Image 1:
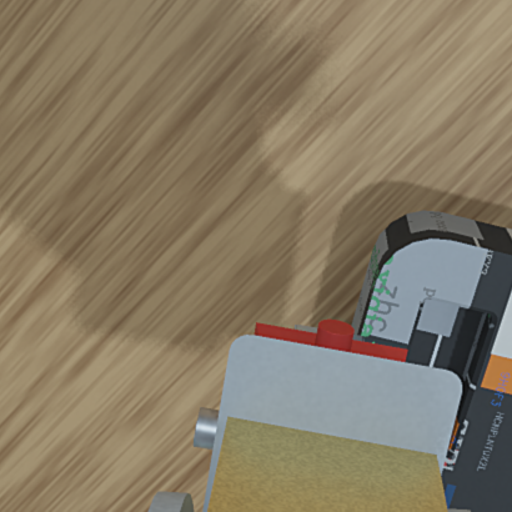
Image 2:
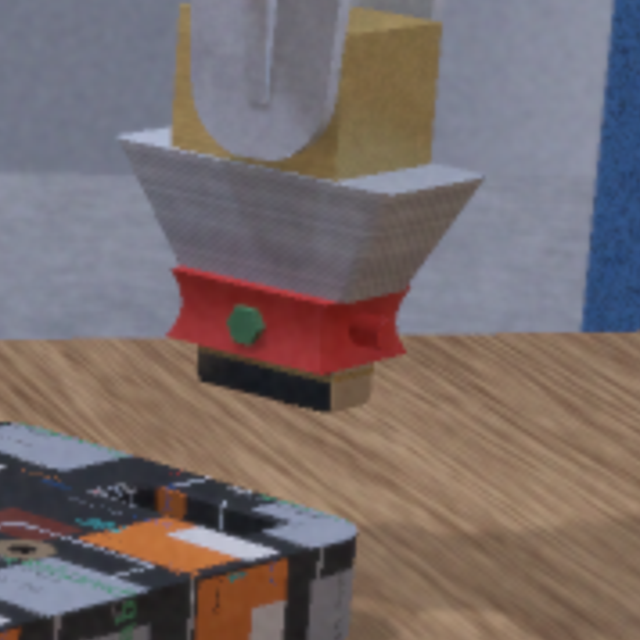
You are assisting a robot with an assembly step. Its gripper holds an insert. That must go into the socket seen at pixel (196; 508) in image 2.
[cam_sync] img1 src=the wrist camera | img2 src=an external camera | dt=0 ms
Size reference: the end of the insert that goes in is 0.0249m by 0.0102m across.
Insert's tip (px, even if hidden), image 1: (314, 401)
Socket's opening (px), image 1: (437, 379)
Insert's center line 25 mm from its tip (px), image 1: (310, 496)
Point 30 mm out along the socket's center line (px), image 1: (460, 480)
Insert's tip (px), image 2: (282, 392)
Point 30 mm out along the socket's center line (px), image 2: (210, 305)
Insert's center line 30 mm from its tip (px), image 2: (297, 192)
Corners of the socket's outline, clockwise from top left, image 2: (104, 493), (156, 482), (289, 522), (238, 535)
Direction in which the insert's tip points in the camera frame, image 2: [-0.07, 0.95, 0.29]
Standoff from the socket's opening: 14.0 mm
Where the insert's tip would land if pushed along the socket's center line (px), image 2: (275, 483)
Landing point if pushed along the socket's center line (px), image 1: (316, 361)
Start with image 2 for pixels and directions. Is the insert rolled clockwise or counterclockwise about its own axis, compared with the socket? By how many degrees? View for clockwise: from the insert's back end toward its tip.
Counterclockwise, 4°
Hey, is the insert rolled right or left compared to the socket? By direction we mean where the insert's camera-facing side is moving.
Right
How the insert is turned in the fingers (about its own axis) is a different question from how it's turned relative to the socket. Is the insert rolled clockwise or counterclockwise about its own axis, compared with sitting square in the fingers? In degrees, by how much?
Clockwise, 8°
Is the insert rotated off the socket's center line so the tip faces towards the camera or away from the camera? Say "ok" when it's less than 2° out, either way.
ok
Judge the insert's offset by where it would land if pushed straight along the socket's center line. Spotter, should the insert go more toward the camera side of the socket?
Yes
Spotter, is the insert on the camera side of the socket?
No
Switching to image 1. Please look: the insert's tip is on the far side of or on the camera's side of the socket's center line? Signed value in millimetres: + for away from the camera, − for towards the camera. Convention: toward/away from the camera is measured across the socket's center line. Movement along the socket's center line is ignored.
-4.8
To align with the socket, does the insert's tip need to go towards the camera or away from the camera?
Away
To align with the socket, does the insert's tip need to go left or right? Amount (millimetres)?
Right, 19.3 mm
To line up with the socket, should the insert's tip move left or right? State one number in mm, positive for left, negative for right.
-19.3
